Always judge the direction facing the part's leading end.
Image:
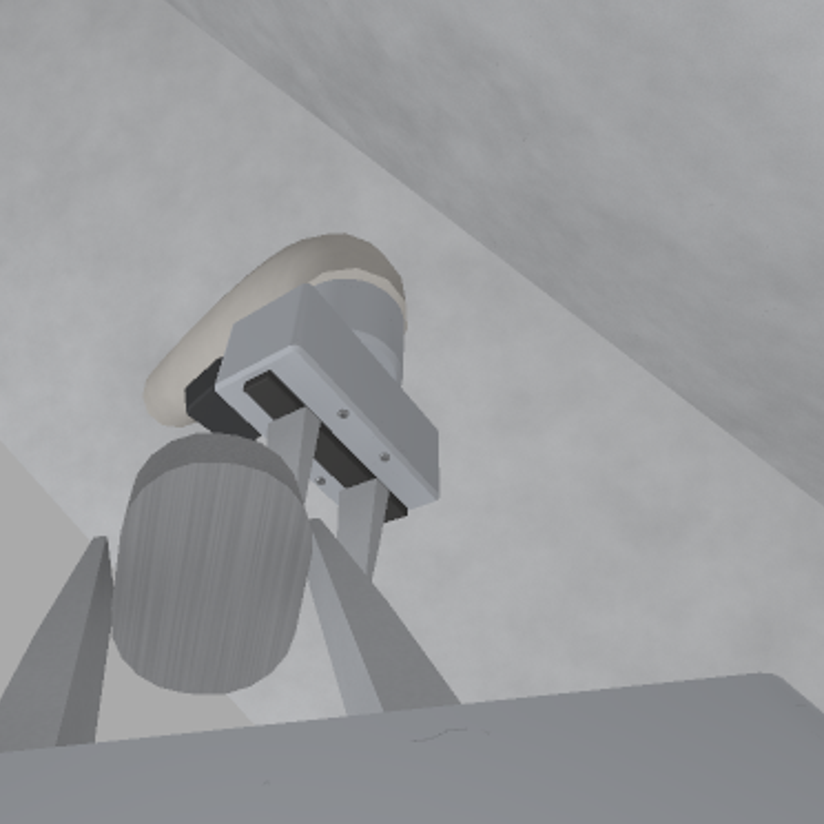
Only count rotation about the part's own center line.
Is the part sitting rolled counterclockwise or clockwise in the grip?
Counterclockwise
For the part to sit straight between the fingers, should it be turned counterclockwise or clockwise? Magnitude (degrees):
Clockwise, 12°
